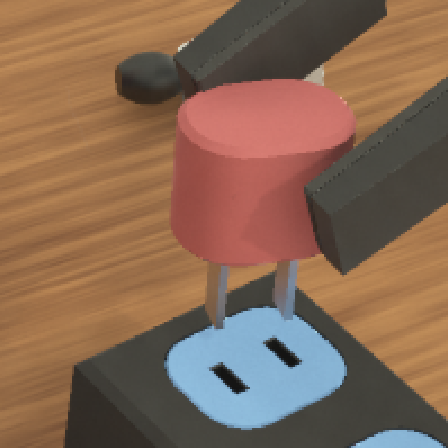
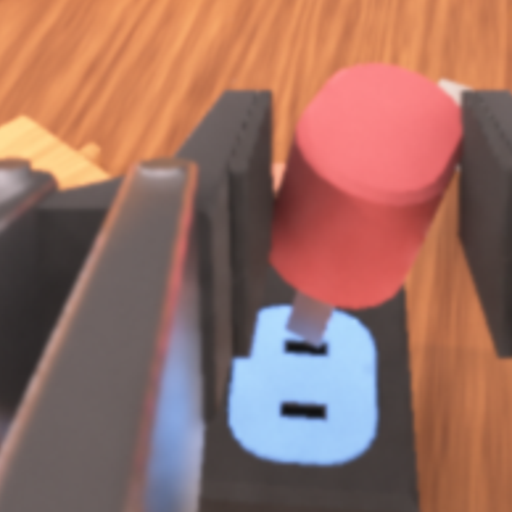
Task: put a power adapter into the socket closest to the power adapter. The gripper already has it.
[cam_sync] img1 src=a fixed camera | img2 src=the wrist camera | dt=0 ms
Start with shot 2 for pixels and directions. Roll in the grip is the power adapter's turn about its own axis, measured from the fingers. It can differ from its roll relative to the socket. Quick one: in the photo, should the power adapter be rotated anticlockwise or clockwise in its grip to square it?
It should be rotated anticlockwise in its grip.
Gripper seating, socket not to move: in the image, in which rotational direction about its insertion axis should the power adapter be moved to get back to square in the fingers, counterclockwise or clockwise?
Counterclockwise
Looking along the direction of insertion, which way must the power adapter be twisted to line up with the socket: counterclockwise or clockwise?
counterclockwise
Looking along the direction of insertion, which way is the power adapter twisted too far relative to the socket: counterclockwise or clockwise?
clockwise
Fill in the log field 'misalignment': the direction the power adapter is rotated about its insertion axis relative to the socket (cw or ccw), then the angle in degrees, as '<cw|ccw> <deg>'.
cw 22.9
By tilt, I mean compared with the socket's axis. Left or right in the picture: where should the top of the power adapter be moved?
Left
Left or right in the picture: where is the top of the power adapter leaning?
Right
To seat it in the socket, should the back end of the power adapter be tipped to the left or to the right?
left
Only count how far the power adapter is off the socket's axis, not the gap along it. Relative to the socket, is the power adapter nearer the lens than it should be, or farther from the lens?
Farther
